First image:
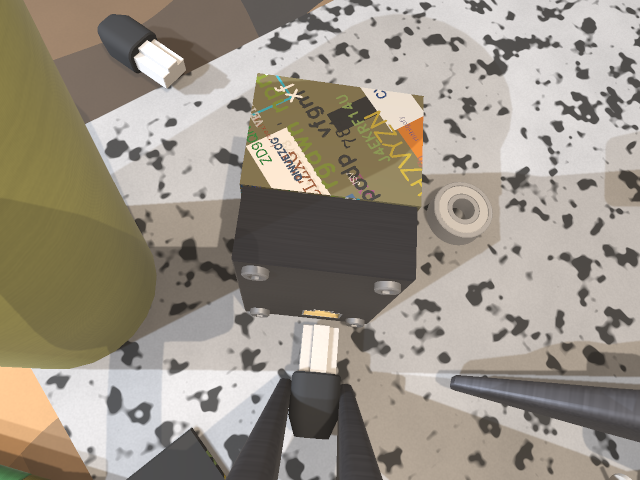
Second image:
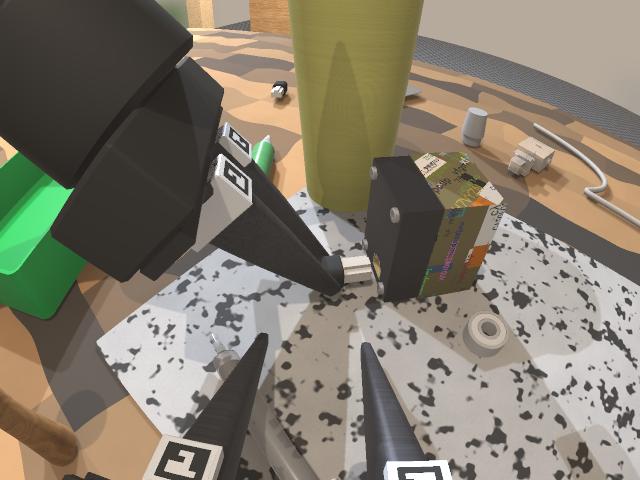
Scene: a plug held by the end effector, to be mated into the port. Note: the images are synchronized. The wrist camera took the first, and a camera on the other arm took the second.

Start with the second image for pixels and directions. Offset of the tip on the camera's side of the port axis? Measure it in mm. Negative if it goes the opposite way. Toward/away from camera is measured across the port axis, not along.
0.1
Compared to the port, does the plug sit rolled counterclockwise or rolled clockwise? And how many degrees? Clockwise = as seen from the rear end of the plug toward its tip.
0°
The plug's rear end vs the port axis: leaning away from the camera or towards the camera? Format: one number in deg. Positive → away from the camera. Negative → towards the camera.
0
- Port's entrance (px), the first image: (321, 314)
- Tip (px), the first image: (320, 327)
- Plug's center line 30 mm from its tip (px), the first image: (312, 423)
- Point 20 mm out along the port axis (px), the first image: (316, 375)
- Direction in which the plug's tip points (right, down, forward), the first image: [0.08, -0.94, 0.33]
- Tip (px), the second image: (368, 267)
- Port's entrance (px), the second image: (376, 266)
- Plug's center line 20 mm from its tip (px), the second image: (331, 272)
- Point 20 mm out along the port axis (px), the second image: (340, 271)
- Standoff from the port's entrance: 4.4 mm
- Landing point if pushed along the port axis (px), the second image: (376, 266)
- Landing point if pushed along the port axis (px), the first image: (321, 314)
